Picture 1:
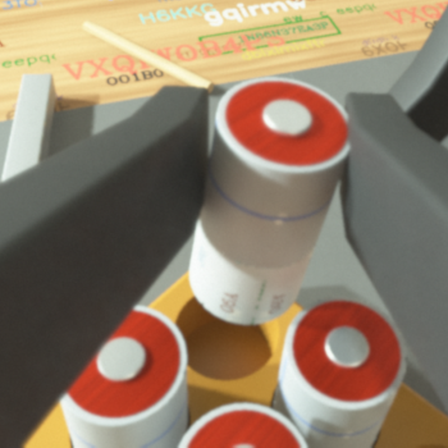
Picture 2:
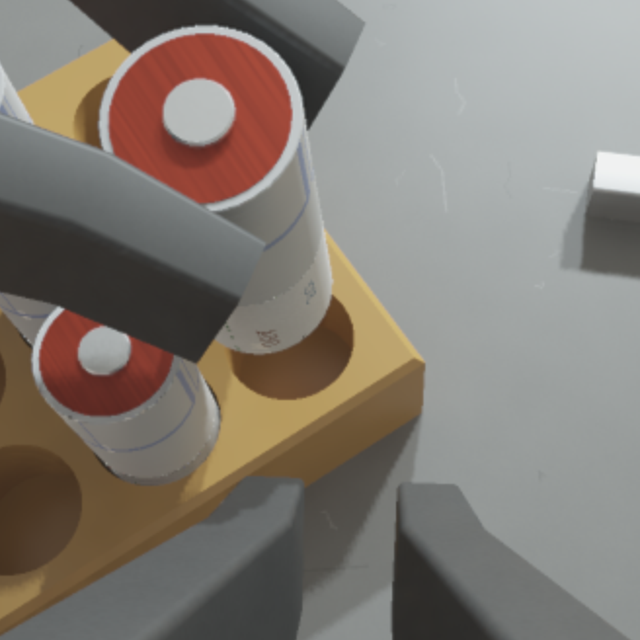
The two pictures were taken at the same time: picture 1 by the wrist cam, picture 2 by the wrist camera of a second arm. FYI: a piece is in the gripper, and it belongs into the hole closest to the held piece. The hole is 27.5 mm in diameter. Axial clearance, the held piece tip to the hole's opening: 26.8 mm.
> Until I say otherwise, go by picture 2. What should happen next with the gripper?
Swing the piece's back end 6° away from the viewer, pivoting on its tip. Shift the piece 2.6 mm to the right and 2.4 mm away from the viewer. Then slide it straight in.
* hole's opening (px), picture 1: [226, 330]
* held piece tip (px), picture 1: [245, 276]
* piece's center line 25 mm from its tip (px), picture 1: [263, 207]
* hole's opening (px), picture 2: [289, 339]
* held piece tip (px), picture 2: [260, 285]
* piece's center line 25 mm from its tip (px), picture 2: [235, 216]
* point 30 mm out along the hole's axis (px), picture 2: [268, 261]
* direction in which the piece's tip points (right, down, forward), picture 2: [0.03, 0.15, 0.99]
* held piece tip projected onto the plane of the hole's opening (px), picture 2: [279, 352]
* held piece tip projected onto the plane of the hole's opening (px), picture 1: [239, 334]
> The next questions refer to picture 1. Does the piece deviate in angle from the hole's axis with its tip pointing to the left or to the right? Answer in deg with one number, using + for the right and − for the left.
-6
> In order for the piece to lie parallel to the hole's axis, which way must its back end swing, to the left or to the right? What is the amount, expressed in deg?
6° left
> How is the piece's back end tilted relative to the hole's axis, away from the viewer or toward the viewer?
away
